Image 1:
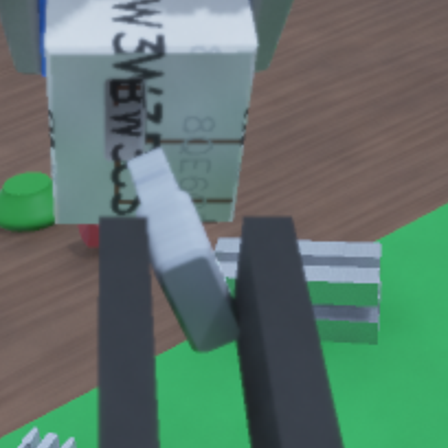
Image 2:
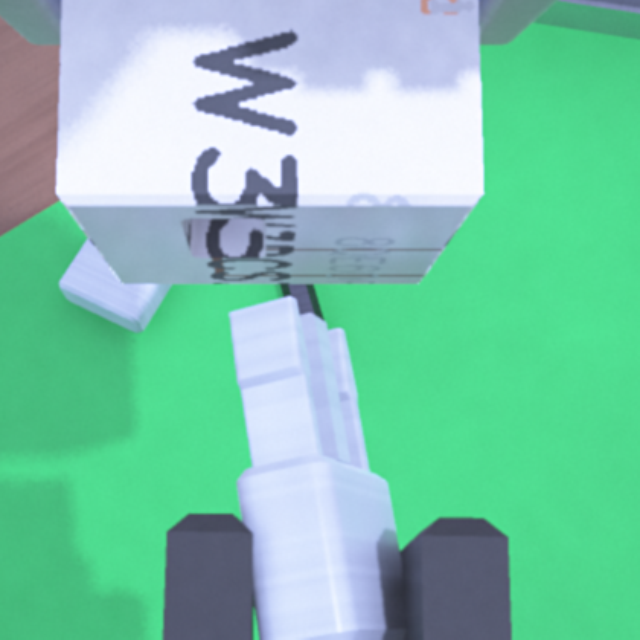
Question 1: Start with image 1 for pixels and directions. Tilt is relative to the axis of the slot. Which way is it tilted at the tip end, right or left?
left

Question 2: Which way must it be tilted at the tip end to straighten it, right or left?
right

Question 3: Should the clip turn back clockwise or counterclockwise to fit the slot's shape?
clockwise

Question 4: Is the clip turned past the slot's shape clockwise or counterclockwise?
counterclockwise

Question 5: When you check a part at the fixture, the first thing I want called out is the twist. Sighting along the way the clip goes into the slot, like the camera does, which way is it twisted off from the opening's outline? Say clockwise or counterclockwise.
counterclockwise

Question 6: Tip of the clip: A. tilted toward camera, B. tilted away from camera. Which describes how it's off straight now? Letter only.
B

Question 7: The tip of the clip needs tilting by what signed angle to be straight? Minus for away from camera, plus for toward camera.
+8°

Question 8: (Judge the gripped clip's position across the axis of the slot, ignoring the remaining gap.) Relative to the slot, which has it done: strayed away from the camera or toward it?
away

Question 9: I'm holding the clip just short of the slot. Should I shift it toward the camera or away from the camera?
I should shift it toward the camera.

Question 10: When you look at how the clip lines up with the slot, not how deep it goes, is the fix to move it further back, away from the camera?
No

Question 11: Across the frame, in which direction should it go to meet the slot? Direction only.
left

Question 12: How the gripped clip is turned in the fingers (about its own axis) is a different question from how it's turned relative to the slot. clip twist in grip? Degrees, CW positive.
-22°

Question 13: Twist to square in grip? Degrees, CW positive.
+22°

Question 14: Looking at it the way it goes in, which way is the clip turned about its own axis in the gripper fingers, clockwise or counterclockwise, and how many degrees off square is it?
22° counterclockwise
